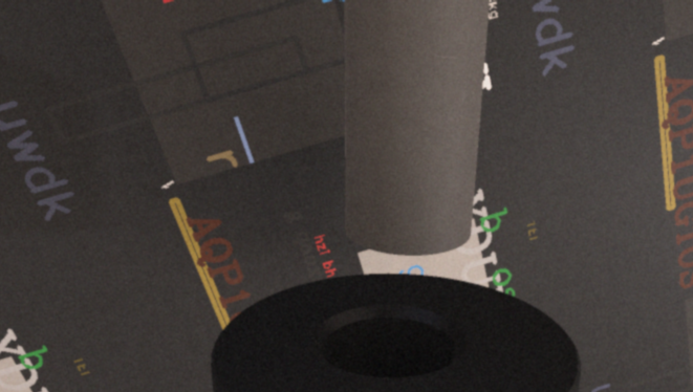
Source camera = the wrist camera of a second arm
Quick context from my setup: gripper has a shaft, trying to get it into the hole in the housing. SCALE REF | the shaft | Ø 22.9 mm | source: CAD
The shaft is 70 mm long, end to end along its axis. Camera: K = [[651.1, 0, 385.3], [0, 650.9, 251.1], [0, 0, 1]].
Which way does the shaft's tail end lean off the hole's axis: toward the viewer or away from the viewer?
toward

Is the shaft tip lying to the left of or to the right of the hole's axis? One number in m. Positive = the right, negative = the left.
+0.0031

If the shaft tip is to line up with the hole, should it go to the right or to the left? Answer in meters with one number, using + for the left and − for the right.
+0.0031
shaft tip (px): (408, 229)
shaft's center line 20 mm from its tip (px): (412, 121)
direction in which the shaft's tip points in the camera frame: [-0.02, 0.91, 0.41]
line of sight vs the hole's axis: 62.6°
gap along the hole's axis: 0.0221 m
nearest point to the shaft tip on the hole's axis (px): (391, 229)
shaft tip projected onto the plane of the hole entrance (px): (405, 337)
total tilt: 4.6°
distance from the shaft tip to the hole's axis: 0.0031 m
